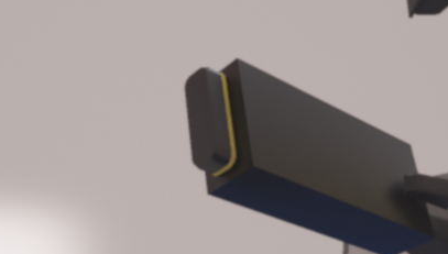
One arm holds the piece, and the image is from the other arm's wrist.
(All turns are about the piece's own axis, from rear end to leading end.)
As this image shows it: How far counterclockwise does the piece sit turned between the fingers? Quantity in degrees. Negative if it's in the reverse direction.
18
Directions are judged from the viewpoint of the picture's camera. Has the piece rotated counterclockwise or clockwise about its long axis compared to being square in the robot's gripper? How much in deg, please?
18° counterclockwise
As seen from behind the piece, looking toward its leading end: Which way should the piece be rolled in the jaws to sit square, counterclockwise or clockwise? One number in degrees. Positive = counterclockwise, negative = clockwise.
18
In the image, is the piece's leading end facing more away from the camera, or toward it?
Toward
